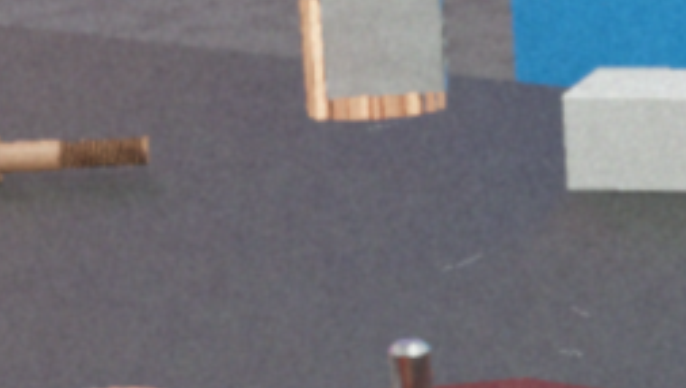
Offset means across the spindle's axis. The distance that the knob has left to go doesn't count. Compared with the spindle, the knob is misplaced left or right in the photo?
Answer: Left

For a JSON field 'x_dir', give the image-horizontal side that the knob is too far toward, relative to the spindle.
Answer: left

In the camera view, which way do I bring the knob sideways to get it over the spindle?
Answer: To the right

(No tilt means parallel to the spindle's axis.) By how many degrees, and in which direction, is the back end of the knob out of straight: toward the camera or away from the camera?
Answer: 6°, away from the camera

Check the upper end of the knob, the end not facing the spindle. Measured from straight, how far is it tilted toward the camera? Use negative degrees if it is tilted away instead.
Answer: -6°

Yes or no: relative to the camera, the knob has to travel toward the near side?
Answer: Yes

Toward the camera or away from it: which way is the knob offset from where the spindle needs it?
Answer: Away
